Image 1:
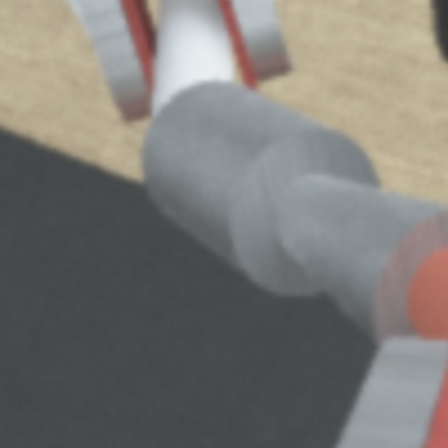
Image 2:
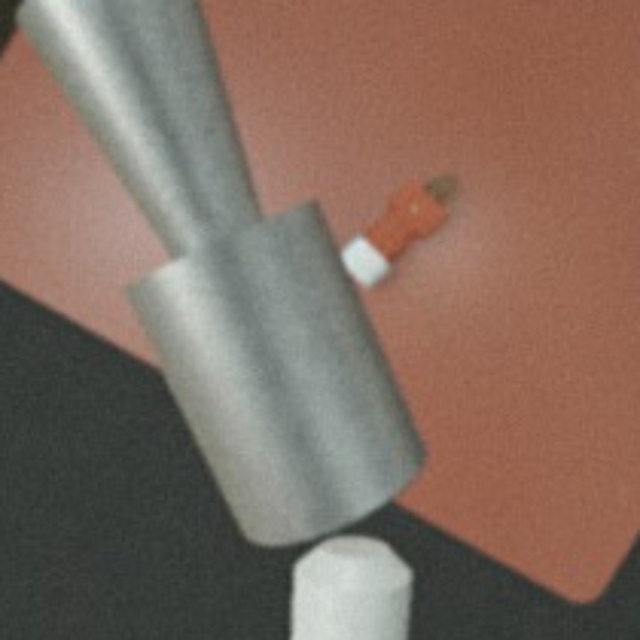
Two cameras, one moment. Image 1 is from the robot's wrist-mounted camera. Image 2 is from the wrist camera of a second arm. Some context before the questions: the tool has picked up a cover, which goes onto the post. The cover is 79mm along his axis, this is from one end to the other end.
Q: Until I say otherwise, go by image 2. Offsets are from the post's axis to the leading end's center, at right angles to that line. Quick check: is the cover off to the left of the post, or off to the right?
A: It's off to the left.
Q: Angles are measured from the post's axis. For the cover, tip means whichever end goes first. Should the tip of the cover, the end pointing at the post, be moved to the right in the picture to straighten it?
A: No
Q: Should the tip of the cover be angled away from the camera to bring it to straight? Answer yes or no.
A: no
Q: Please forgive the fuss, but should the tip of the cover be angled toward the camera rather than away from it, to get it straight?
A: Yes
